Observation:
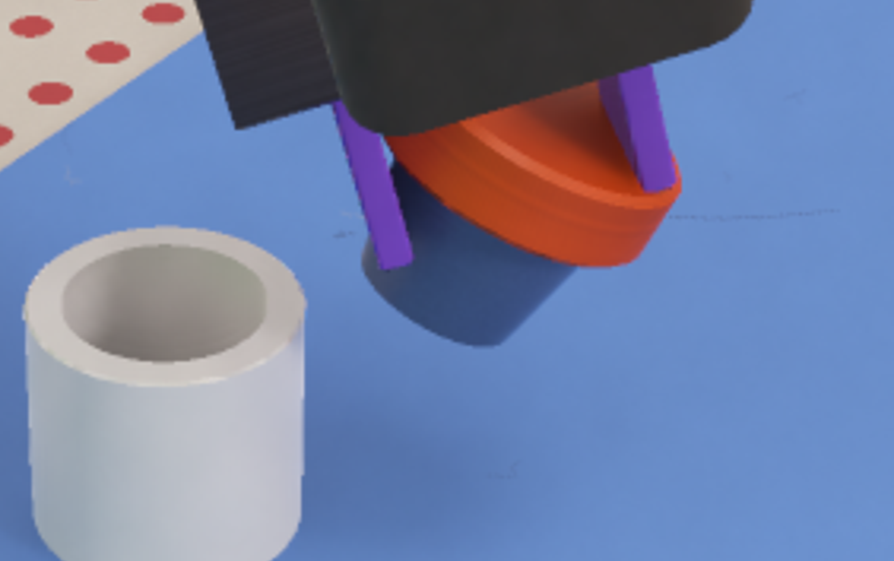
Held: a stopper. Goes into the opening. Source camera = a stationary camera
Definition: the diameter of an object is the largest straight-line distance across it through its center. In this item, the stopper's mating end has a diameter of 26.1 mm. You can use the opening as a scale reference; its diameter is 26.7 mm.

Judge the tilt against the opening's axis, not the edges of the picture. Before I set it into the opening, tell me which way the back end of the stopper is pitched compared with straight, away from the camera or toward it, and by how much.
Away from the camera by 5°
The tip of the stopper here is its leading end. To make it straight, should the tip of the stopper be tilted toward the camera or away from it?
The tip should be tilted 5° away from the camera.
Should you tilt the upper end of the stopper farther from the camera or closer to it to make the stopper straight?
closer
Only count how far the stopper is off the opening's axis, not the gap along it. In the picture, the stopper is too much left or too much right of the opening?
Too much right
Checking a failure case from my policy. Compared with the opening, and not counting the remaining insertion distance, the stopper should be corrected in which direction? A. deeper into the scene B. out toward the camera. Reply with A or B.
A
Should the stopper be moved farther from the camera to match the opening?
Yes
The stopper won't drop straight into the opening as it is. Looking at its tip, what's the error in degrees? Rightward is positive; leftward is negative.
-26°
